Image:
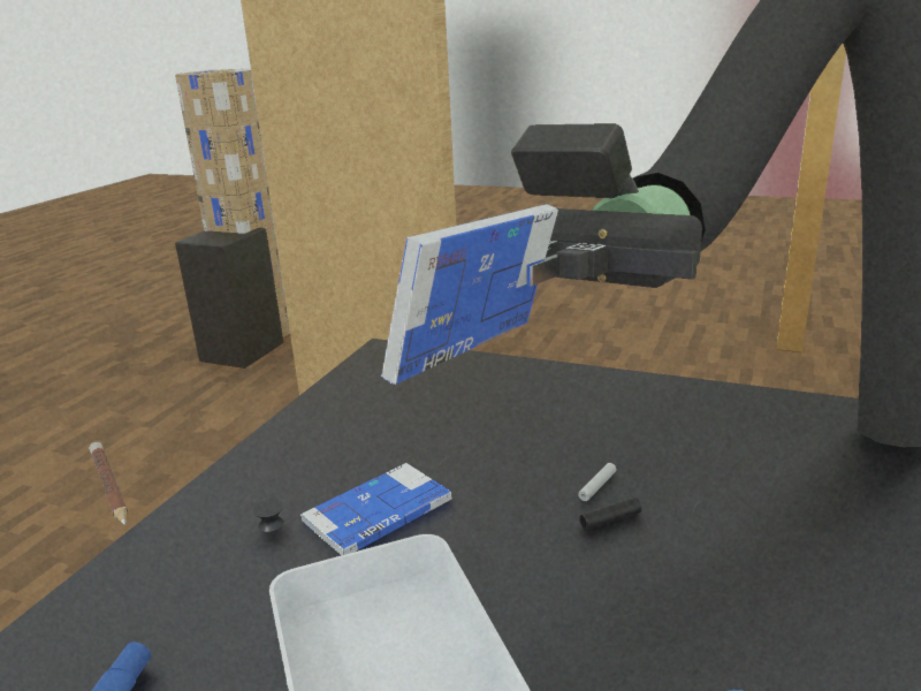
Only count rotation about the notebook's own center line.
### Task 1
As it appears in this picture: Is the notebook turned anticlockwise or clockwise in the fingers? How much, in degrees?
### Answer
17° clockwise
